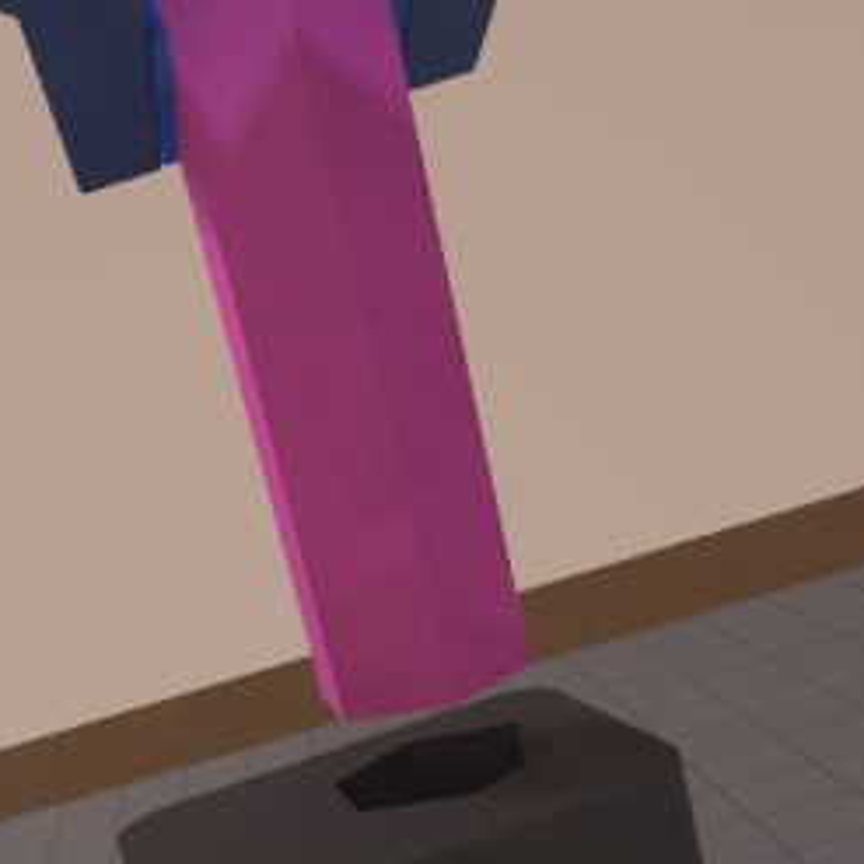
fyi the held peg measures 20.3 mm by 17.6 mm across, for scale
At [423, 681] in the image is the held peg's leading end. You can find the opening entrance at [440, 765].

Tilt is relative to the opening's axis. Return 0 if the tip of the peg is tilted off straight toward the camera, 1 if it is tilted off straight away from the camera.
1
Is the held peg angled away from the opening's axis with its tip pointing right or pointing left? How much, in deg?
1° left
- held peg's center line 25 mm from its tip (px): [359, 414]
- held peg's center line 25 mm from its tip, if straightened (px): [352, 415]
